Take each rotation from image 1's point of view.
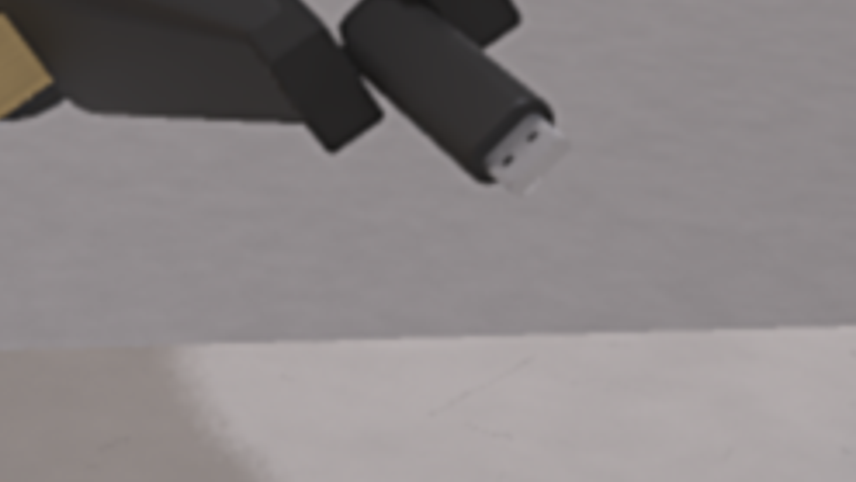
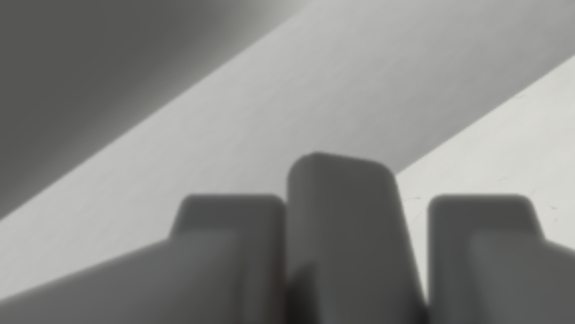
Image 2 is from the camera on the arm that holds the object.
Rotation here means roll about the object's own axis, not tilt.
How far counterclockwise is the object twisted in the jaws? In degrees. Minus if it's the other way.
10.2
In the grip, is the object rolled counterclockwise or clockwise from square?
counterclockwise
